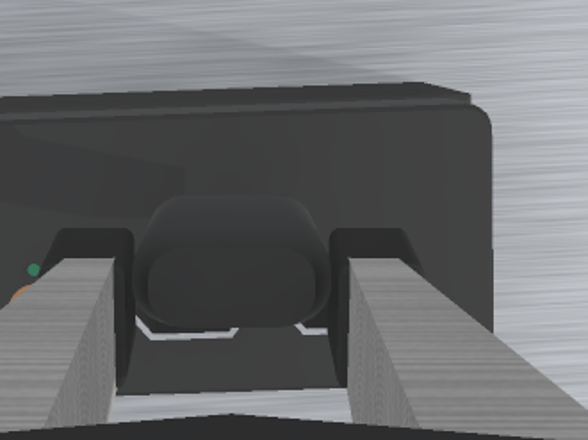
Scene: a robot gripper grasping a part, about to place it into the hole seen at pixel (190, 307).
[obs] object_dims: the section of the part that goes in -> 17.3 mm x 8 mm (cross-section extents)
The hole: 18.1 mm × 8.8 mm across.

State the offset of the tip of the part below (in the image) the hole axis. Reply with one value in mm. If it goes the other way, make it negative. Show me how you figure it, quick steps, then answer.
Tip at (231, 219), hole at (190, 307)
Gap along the axis ≈ 8.8 mm
Pushed straight in, it lands at (231, 211)
Its miss has a component of 95.2 px toward the top of the picture
Scale that way ≈ 6.03 px/mm
Offset = 95.2 / 6.03 = 15.8 mm
=> -15.8
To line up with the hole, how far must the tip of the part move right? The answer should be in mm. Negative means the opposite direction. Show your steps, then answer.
Tip at (231, 219), hole at (190, 307)
Gap along the axis ≈ 8.8 mm
Pushed straight in, it lands at (231, 211)
Its miss has a component of 41.8 px right
Scale that way ≈ 6.12 px/mm
Offset = 41.8 / 6.12 = 6.8 mm
=> -6.8
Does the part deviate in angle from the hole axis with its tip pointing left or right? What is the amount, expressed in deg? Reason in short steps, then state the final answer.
Tip at (231, 219)
50 mm back along its center line: (231, 283)
If it were straight, that would be at (231, 283)
The difference has a component of 0.0 px left
At about 8.66 px/mm, that's 0.0 / 8.66 = 0.0 mm
Its back end leans asin(0.0 / 50) = 0° that way
=> 0°
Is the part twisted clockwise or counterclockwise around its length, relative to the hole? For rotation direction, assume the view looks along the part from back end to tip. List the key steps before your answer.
Across its tip, its midline runs from (175, 219) to (287, 219)
Matched to the hole, that would run from (176, 221) to (287, 217)
So it's rolled about 2° clockwise
=> clockwise
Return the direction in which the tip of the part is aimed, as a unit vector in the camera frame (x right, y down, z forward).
[0.00, -0.13, 0.99]
